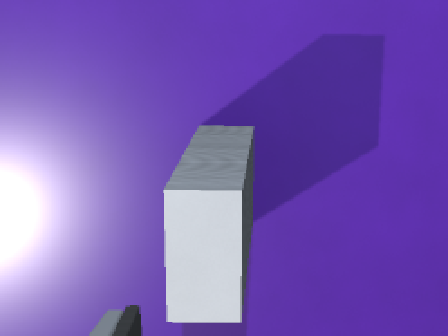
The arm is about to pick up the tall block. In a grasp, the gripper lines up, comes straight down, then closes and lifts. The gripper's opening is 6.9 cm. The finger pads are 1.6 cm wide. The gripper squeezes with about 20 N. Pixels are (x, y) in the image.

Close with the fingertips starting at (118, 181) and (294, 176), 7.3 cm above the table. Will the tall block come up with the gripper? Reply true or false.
true
